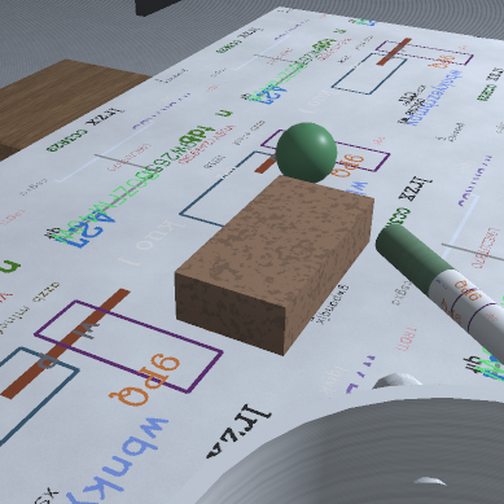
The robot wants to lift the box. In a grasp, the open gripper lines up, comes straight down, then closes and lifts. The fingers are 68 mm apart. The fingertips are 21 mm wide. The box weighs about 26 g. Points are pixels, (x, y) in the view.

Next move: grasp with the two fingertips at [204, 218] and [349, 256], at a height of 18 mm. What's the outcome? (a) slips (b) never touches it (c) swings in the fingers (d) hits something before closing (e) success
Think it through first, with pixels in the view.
Way in: clear.
The fingers overlap it by 5 mm from their tips.
Width at the pads: 47 mm
Once gripped, the pads press on it head-on.
Weight: about 26 g
Center of mass: [281, 255], 3 mm horizontally from the middle of where it's gripped
The pads can hold that.
Answer: e
